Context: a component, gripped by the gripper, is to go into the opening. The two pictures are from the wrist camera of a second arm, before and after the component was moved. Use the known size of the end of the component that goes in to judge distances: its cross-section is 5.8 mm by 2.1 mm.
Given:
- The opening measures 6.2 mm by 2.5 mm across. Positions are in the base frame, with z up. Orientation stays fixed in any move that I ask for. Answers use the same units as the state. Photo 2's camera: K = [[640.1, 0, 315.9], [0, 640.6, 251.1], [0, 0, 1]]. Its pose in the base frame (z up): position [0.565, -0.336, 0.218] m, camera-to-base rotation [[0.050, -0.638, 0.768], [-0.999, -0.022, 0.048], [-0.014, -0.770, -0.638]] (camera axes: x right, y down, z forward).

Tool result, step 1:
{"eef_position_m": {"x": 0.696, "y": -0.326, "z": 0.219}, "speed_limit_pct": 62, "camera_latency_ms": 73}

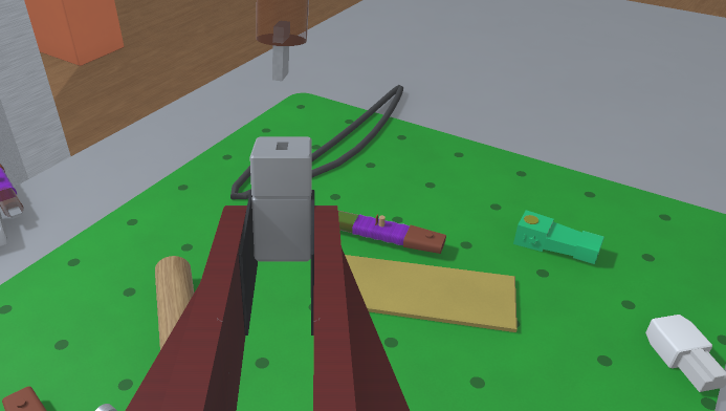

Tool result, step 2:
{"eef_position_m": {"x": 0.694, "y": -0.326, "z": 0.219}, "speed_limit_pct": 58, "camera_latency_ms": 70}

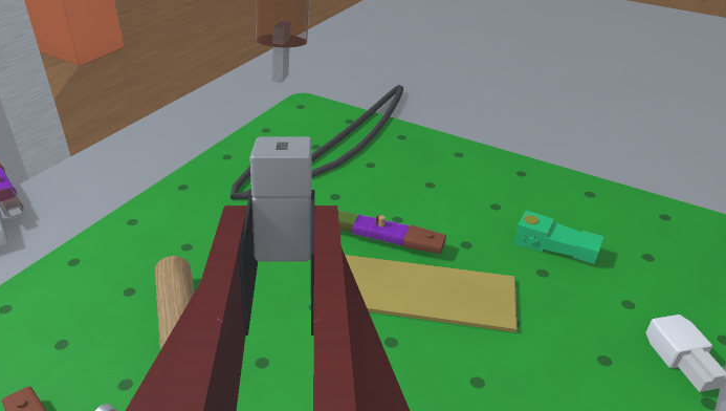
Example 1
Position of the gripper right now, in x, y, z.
{"x": 0.694, "y": -0.326, "z": 0.219}
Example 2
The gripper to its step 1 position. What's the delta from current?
{"x": 0.002, "y": 0.000, "z": 0.000}
